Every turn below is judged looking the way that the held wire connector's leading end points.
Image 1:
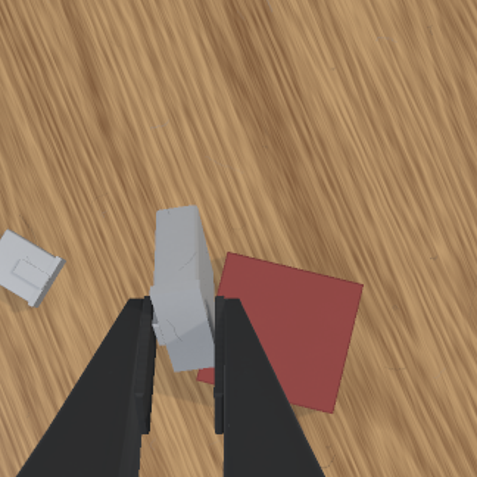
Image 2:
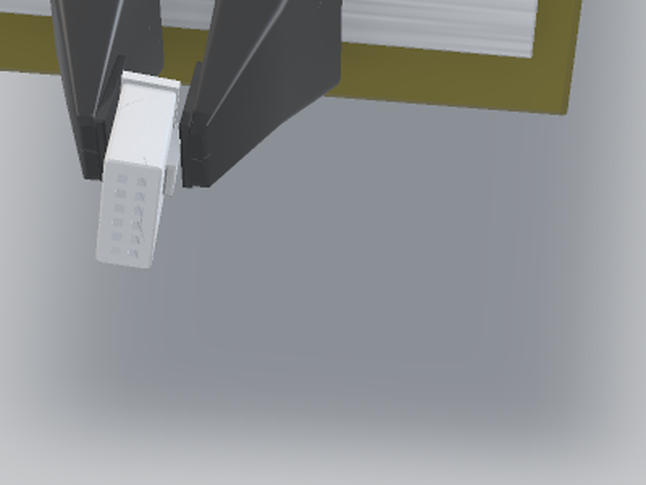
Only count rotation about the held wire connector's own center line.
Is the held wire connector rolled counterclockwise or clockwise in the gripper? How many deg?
counterclockwise, 9 degrees
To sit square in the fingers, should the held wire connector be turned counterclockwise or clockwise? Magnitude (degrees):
clockwise, 9 degrees
